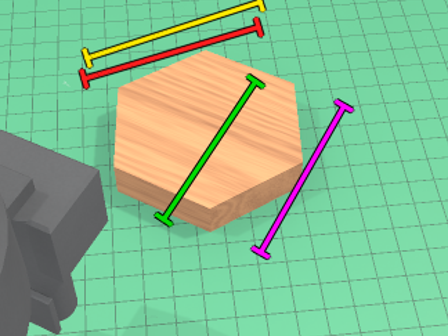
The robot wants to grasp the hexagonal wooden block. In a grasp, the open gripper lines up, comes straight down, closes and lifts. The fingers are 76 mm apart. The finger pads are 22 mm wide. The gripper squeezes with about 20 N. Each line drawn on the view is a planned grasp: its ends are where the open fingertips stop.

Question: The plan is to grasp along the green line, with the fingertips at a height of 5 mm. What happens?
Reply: It's held firmly, and lifts cleanly.
